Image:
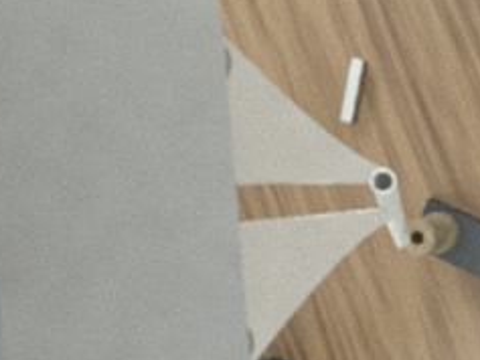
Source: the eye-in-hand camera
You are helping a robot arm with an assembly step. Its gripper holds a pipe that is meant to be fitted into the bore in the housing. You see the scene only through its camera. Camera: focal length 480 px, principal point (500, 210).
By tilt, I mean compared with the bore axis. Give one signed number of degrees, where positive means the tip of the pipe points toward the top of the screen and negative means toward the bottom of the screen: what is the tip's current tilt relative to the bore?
-7
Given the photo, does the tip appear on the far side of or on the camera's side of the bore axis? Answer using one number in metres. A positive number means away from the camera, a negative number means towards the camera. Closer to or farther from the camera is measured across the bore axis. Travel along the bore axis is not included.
-0.001
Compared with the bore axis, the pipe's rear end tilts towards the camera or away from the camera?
Towards
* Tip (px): (402, 241)
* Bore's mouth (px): (417, 237)
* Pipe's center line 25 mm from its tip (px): (400, 235)
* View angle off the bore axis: 26°
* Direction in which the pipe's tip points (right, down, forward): [-0.16, 0.18, 0.97]
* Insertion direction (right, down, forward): [0.26, -0.06, 0.96]
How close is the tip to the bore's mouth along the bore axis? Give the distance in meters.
Hard to tell at this size: probably 0.017 to 0.045 m. A closer look would help.
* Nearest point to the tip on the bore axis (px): (400, 242)
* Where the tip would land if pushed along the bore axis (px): (418, 237)
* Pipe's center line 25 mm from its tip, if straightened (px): (377, 248)
